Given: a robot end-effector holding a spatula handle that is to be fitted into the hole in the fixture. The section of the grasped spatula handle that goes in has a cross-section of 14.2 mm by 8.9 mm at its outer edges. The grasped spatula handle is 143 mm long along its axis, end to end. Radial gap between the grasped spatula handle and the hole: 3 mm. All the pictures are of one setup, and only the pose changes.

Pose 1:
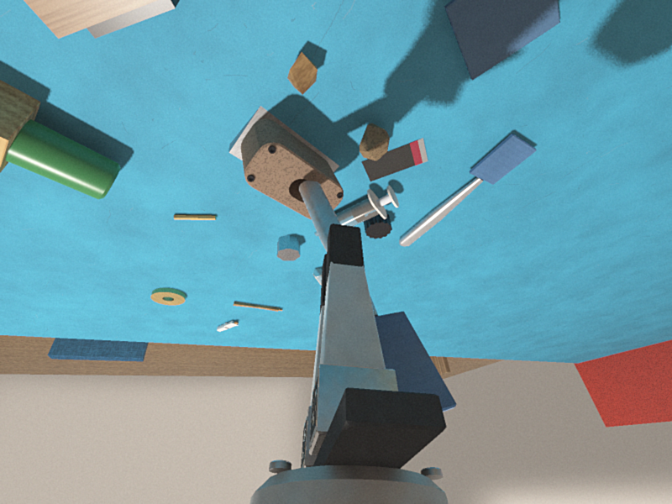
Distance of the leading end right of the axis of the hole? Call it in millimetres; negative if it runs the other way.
4.6
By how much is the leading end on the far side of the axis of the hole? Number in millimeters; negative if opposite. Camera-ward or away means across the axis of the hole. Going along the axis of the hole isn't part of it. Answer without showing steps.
-3.9
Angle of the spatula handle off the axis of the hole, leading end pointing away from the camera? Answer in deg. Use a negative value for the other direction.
-2
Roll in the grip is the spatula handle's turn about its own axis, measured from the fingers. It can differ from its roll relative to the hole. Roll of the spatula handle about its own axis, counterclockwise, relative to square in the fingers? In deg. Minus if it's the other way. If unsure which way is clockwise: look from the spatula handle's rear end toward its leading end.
0
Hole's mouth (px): [303, 191]

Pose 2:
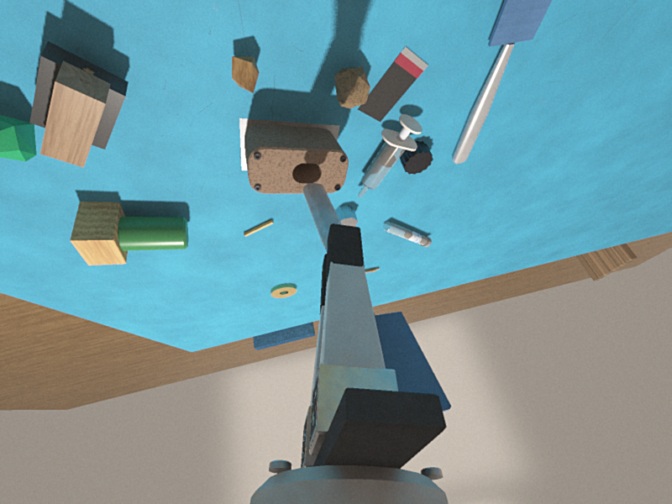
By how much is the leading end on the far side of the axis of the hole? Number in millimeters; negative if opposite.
2.4
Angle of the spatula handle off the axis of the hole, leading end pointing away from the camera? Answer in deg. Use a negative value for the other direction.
0
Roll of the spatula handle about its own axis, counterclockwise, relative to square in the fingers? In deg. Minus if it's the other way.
0
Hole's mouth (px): [307, 173]

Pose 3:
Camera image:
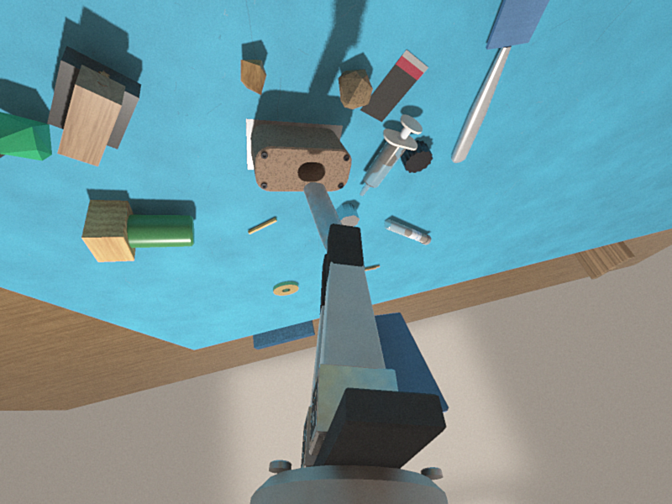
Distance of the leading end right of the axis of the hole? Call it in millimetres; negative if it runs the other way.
-3.0
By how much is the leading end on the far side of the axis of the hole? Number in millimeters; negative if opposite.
-1.9
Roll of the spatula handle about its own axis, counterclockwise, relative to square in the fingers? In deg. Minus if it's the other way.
0
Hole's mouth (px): [311, 172]

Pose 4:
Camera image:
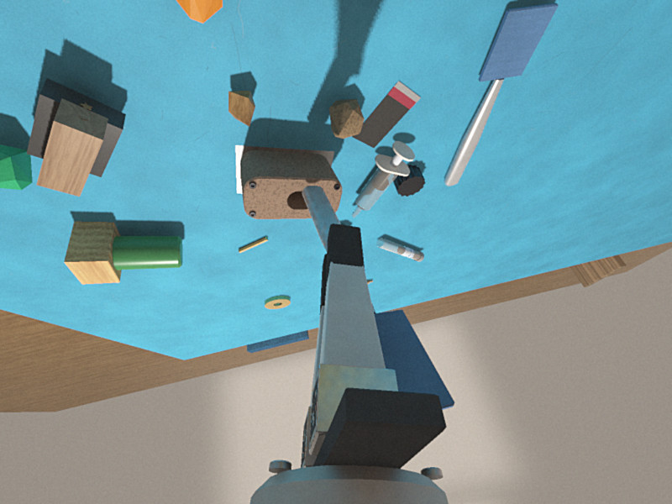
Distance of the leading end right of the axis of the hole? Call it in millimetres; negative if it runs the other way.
9.1
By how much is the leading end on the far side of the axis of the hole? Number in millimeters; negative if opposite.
-9.1
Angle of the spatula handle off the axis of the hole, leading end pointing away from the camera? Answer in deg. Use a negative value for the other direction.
2
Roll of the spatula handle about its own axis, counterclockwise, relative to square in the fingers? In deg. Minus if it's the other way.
0
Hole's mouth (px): [301, 200]

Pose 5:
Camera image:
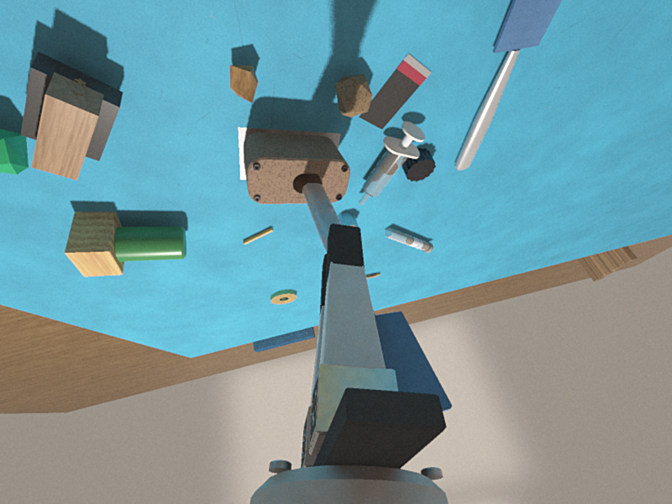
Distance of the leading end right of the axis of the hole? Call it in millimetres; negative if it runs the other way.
1.6
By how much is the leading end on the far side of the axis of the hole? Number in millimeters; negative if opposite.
0.7
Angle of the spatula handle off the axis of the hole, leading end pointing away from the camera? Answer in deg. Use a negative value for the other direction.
0
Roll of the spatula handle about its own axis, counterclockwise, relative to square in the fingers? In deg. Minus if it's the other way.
0
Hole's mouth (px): [307, 183]

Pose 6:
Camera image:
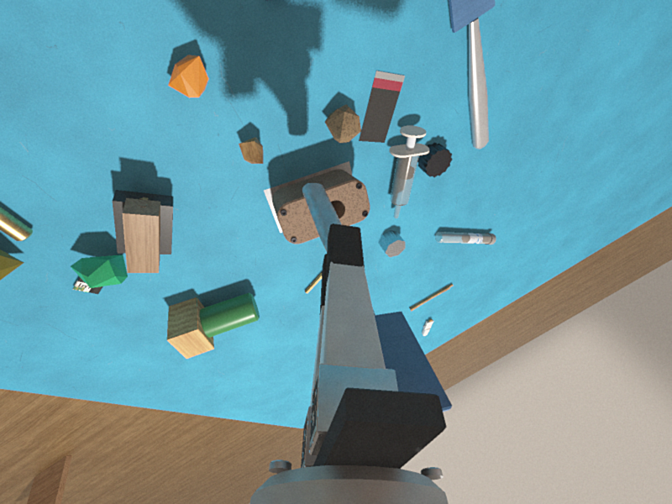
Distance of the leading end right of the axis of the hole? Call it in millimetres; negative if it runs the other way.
-15.7
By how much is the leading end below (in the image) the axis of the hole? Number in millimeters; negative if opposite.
-20.9
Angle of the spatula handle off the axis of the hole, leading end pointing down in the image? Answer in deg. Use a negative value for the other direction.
-16
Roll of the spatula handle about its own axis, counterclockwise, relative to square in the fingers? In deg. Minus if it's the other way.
0
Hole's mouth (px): [332, 211]

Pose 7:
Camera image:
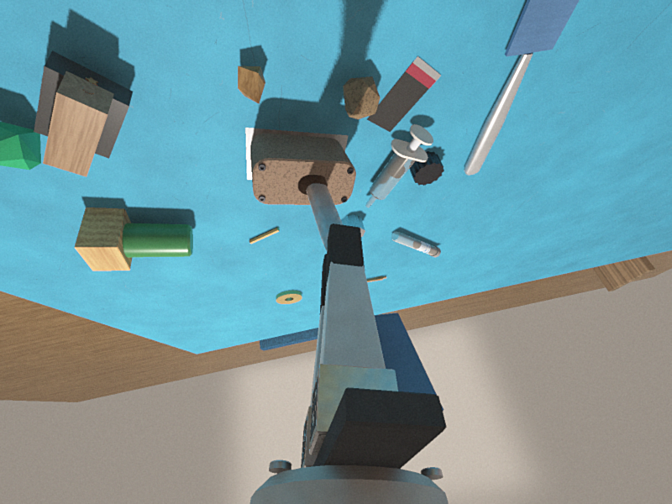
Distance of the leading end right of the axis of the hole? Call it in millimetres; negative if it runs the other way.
1.4
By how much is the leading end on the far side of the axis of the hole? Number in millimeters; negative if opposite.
1.0
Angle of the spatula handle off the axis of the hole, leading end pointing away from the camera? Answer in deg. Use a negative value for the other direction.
0
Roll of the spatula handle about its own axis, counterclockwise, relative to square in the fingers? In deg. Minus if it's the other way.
0
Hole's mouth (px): [313, 185]

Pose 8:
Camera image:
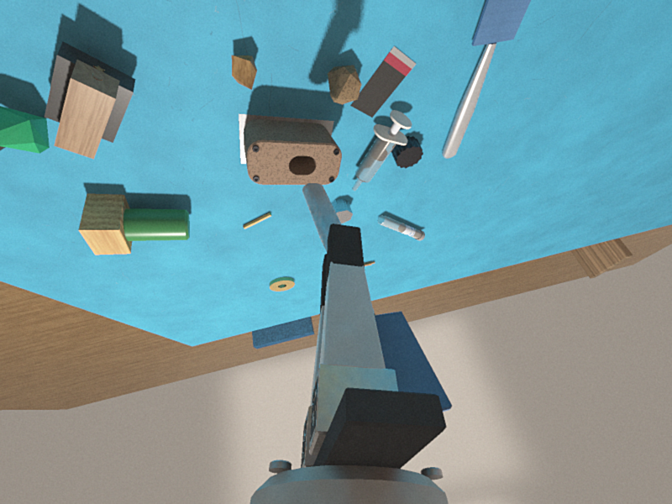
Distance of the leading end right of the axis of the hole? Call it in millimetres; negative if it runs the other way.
0.0
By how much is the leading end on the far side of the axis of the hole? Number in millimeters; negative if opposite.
0.0
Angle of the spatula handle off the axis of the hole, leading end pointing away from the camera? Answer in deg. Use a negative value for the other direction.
0
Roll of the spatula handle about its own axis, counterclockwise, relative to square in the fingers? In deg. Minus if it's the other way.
0
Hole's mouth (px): [302, 165]
